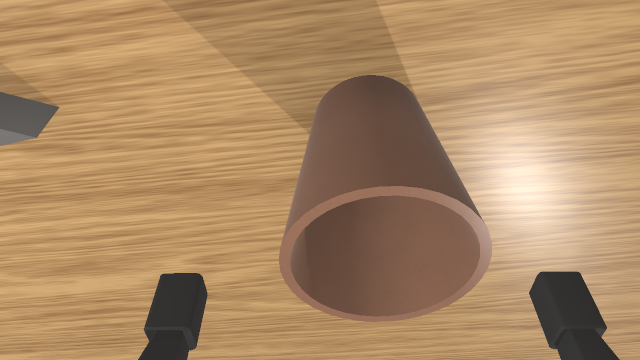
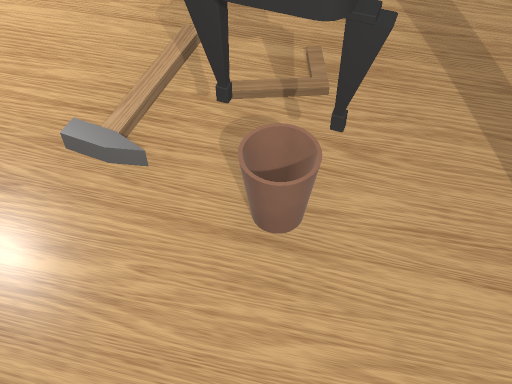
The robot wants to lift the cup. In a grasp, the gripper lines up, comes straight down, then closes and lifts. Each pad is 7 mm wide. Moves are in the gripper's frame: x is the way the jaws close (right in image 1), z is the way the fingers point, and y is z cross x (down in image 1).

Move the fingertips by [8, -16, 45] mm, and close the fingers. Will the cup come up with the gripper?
No

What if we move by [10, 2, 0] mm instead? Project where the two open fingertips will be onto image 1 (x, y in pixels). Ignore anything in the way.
[247, 289] and [571, 287]

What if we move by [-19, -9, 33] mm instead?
[155, 170] and [437, 167]

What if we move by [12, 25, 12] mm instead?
[267, 301] and [536, 300]

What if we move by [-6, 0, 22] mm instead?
[199, 219] and [485, 217]

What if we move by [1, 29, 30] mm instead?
[238, 262] and [481, 260]

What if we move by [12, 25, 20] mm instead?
[268, 279] and [526, 278]

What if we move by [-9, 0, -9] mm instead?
[160, 317] and [506, 315]

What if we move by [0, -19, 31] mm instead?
[214, 146] and [514, 144]
